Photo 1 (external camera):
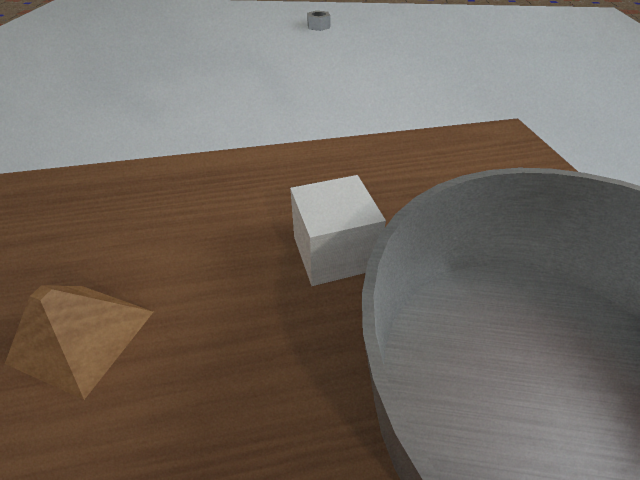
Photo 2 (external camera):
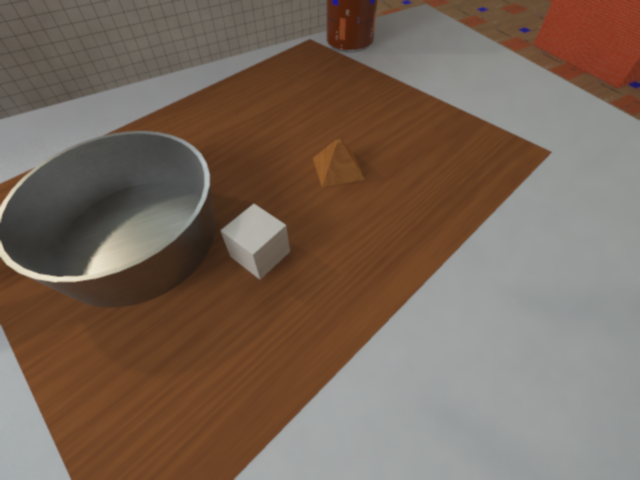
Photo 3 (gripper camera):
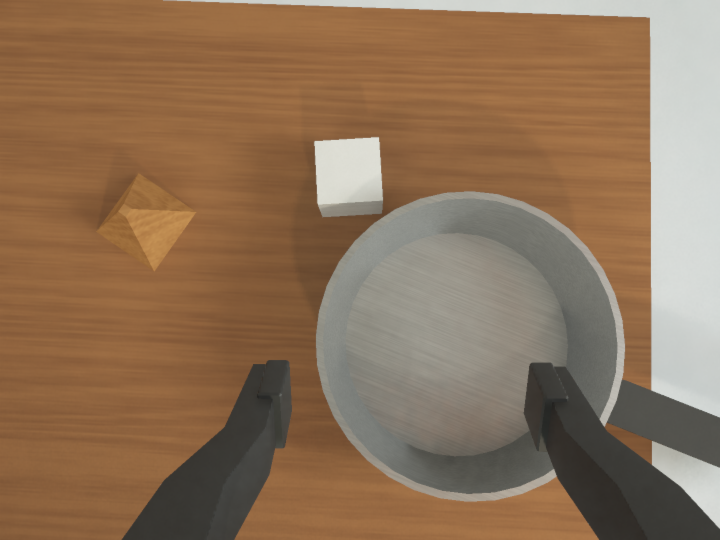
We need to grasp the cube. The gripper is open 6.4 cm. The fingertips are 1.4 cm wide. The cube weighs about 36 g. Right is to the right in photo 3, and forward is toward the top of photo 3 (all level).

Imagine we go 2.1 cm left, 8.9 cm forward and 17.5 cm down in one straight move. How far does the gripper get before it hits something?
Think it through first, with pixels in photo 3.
Path of the gripper's tip: [408, 387] to [351, 204]
Height above the table: 18.7 cm to 1.3 cm
After 15.8 cm, a finger hits the pan at [423, 208].
Answer: About 15.8 cm
